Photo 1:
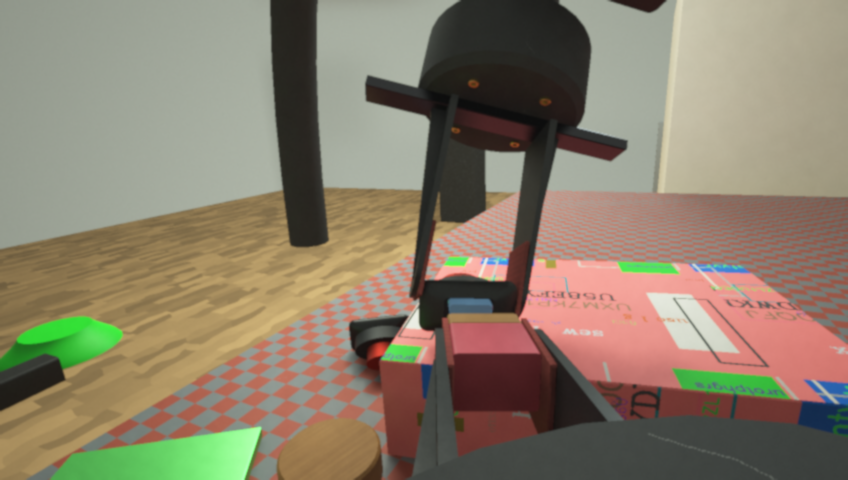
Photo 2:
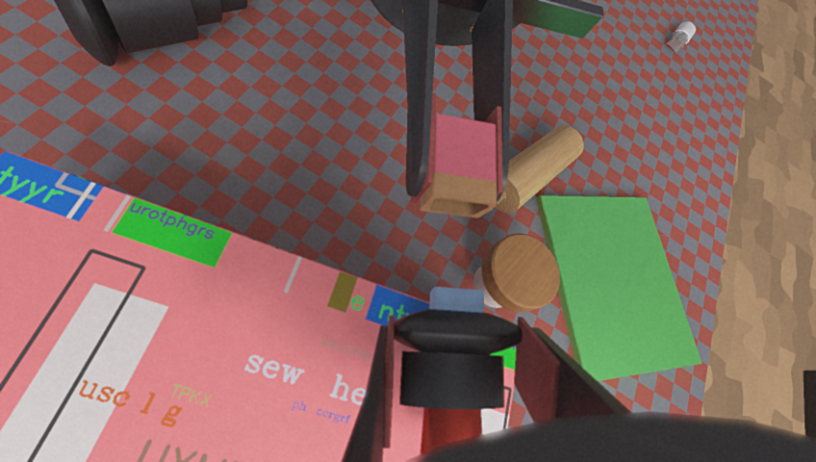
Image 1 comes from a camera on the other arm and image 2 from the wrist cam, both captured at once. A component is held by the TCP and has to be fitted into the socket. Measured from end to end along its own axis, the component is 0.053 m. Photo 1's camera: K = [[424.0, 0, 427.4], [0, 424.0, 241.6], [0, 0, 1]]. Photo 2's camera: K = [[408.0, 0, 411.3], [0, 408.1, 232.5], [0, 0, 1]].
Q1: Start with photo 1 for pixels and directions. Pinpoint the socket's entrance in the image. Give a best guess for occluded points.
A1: (481, 337)
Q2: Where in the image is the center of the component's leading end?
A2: (470, 317)
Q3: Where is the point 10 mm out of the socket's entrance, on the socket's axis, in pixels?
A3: (478, 326)
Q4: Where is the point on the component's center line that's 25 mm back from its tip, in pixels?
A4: (465, 298)
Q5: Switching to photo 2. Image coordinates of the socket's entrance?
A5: (457, 207)
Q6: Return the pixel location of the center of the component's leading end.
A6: (454, 290)
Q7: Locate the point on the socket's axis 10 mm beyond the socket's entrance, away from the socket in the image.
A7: (456, 234)
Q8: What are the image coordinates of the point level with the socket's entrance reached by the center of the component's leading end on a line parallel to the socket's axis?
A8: (456, 210)
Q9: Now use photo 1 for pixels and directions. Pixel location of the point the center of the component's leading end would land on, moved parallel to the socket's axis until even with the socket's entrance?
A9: (479, 347)
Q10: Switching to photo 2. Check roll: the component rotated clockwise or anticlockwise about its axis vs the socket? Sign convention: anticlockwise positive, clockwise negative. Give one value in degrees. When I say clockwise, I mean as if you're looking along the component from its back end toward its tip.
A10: 1
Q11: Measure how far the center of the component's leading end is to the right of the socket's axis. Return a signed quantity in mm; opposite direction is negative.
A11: 0
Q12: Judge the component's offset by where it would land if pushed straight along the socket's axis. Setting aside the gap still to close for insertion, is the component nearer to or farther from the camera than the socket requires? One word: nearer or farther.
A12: farther
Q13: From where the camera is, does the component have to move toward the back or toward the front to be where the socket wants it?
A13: front
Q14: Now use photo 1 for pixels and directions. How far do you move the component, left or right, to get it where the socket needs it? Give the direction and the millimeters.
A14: 2 mm right
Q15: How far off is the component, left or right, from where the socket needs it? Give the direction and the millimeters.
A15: 2 mm left
